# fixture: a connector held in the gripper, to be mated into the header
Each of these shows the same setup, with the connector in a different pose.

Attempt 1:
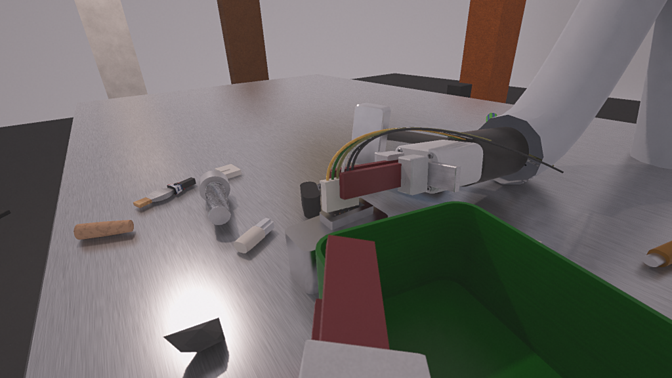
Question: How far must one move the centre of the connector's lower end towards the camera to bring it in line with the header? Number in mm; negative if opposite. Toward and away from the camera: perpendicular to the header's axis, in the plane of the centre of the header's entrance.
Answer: -1.6
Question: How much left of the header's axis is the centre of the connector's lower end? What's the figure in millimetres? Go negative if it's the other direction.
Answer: 4.4
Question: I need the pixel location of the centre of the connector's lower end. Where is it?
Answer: [340, 207]
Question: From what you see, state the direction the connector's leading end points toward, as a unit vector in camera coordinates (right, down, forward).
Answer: [0.03, 0.96, 0.27]
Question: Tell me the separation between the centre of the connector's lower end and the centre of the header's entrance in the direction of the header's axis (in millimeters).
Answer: 2.1 mm

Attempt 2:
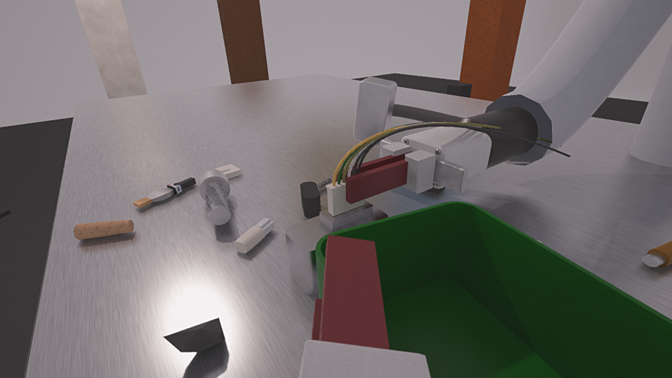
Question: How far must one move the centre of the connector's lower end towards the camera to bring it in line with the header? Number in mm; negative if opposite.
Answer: 0.0
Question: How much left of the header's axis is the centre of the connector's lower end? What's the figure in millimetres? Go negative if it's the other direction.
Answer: 0.0
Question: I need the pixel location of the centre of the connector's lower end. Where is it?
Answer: [346, 208]
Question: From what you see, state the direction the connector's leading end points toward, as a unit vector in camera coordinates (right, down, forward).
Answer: [0.03, 0.89, 0.45]
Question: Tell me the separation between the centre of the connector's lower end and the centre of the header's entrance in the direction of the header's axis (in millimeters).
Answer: 0.1 mm

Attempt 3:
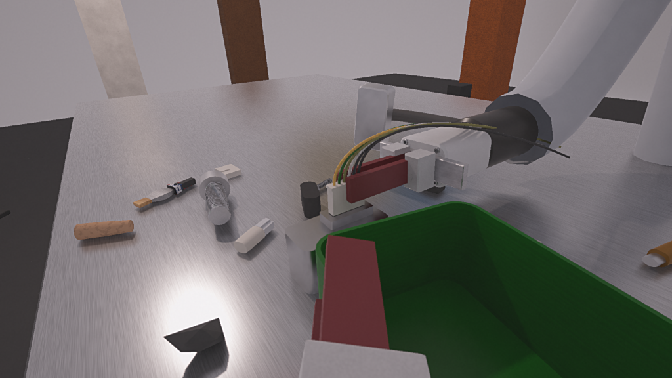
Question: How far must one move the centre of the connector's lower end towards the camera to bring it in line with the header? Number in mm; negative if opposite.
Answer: 0.1
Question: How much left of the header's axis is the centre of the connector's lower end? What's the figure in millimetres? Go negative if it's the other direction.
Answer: 0.0
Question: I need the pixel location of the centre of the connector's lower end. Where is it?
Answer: [346, 208]
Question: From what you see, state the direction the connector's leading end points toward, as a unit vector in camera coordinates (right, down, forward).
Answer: [0.03, 0.89, 0.45]
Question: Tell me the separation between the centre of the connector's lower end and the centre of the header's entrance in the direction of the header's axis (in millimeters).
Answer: 0.2 mm

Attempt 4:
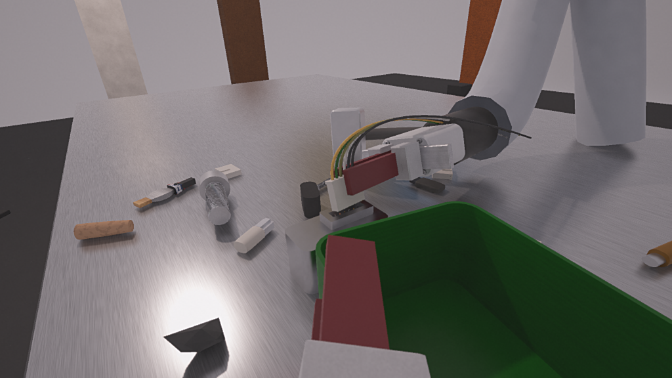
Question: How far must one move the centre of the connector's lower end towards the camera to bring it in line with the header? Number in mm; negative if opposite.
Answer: 1.4
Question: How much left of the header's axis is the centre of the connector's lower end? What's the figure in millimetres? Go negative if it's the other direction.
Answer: -1.7
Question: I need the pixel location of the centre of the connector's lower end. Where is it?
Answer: [349, 205]
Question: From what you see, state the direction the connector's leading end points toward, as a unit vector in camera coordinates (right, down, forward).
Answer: [0.20, 0.95, 0.23]
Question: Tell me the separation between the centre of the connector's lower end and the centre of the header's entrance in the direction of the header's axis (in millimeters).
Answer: 2.5 mm

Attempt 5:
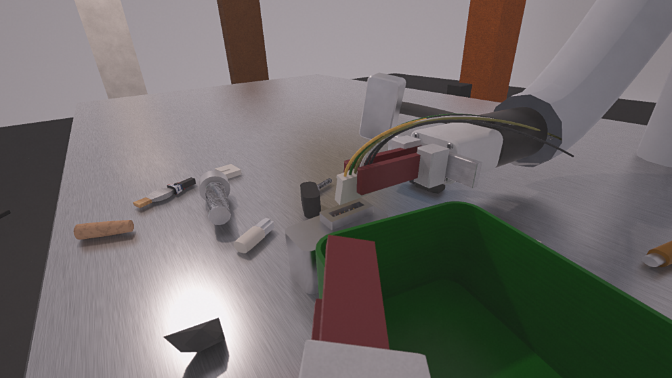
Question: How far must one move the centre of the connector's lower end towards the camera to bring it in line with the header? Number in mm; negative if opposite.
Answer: 0.3
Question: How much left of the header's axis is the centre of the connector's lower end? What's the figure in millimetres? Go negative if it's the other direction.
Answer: -4.9
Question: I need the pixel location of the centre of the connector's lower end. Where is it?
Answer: [353, 196]
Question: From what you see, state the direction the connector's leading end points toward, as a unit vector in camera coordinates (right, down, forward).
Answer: [-0.10, 0.77, 0.62]
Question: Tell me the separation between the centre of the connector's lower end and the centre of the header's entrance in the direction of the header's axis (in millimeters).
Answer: 9.9 mm

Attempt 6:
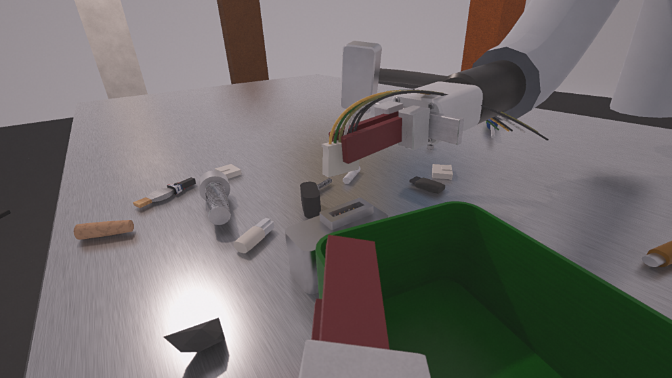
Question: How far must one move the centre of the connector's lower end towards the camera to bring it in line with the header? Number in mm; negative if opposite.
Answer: 5.4
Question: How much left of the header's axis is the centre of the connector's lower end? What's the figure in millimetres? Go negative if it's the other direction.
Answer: 3.5
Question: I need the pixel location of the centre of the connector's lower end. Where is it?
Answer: [341, 172]
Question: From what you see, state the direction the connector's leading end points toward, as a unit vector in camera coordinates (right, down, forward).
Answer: [-0.02, 0.91, 0.41]
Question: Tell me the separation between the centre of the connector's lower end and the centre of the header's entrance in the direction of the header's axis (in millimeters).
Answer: 27.7 mm

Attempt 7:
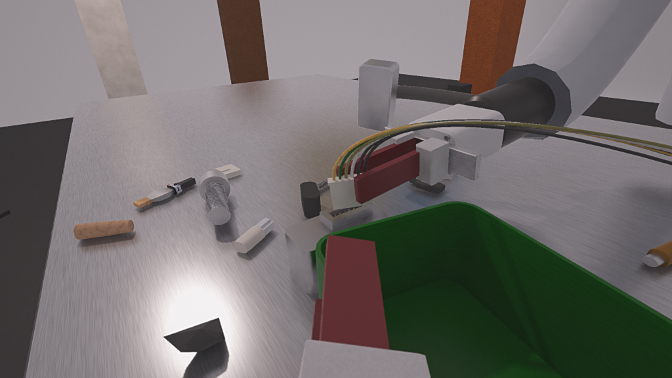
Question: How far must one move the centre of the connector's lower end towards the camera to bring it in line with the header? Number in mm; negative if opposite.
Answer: -6.0
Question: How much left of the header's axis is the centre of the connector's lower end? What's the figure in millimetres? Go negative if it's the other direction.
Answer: -4.2
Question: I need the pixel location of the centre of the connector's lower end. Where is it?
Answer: [352, 204]
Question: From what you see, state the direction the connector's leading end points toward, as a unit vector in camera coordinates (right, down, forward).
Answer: [0.13, 0.86, 0.50]
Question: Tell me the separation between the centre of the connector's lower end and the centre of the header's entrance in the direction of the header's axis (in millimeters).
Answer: 6.8 mm

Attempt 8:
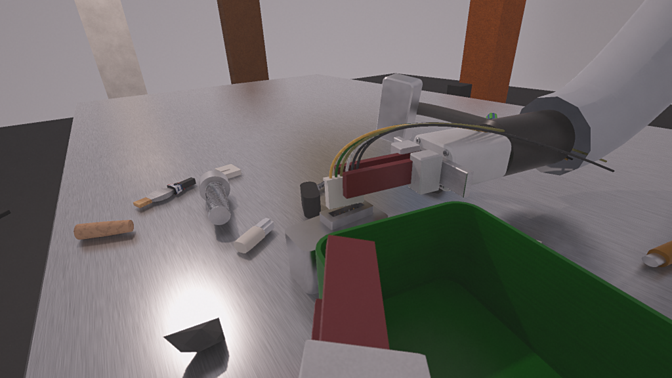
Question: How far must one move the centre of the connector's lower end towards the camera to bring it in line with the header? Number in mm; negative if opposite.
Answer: 1.8
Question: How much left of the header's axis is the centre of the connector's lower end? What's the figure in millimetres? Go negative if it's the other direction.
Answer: 1.1
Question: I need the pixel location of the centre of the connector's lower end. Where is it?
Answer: [345, 204]
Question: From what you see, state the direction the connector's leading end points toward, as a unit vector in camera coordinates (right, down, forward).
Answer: [0.05, 0.93, 0.35]
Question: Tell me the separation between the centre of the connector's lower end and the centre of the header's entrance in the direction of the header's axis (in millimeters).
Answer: 3.1 mm
